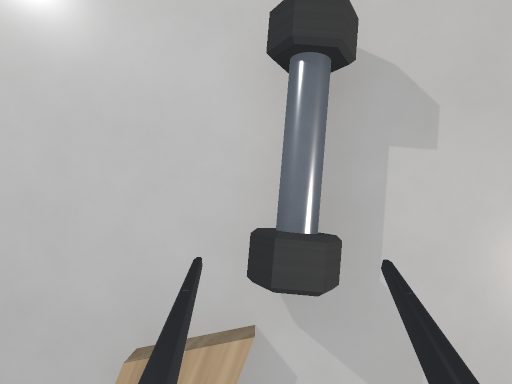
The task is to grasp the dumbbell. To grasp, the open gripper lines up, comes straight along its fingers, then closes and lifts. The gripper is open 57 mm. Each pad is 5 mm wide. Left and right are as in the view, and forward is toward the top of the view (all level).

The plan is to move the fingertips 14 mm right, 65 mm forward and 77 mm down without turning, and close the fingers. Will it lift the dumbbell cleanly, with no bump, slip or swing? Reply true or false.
false
